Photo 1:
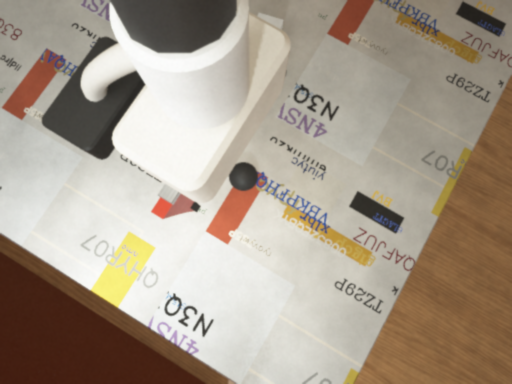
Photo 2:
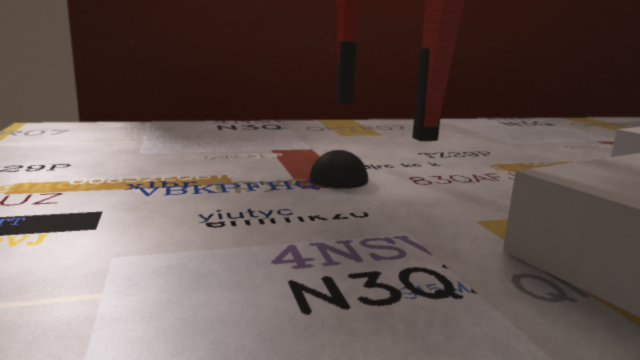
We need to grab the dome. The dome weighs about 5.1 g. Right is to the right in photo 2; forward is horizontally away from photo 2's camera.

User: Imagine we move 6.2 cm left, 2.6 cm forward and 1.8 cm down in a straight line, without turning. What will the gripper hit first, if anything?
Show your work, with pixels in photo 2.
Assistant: Path of the gripper's tip: [376, 117] to [266, 137]
Height above the table: 3.3 cm to 1.5 cm
Nothing is in the way.
Answer: Nothing
